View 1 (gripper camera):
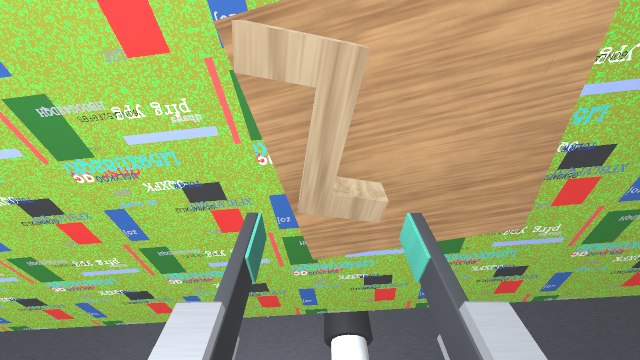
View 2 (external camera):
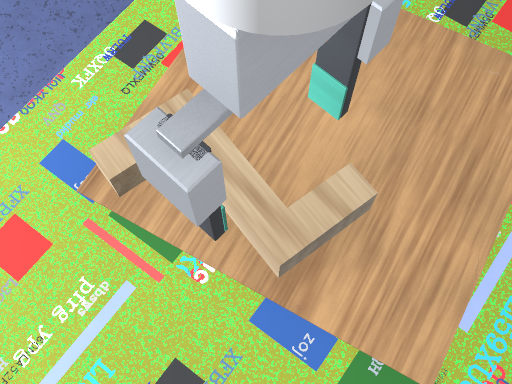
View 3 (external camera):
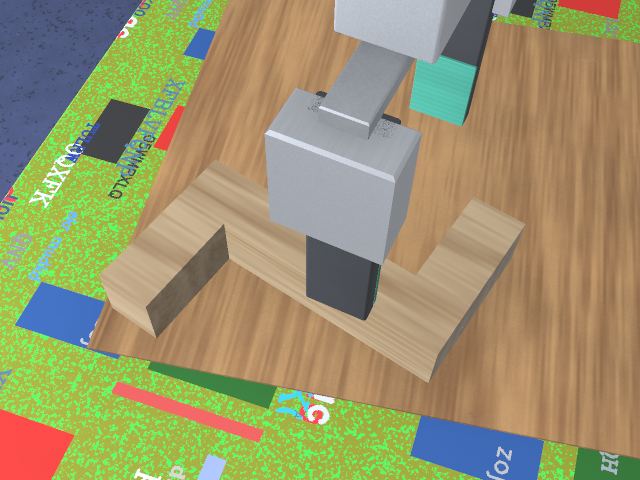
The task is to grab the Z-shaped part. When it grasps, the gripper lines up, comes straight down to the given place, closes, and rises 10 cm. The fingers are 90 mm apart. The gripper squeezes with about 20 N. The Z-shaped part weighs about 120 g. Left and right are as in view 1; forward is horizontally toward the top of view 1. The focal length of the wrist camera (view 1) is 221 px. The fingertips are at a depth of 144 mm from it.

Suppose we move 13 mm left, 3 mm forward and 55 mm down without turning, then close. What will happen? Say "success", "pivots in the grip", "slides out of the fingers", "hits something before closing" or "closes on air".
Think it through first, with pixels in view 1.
Open fingertips: (262, 174) and (368, 174)
Their height above the table: 25 mm
Way in: clear.
The fingers overlap it by 4 mm from their tips.
Width at the pads: 30 mm
Once gripped, the pads press on it head-on.
Weight: about 120 g
Center of mass: (325, 140), 27 mm horizontally from the middle of where it's gripped
The pads can hold that.
Answer: success

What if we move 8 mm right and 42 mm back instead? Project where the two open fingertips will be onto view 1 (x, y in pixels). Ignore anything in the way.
(283, 264) and (401, 264)

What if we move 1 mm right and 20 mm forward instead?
(260, 202) and (410, 202)

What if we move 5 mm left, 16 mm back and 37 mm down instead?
(269, 205) and (378, 206)
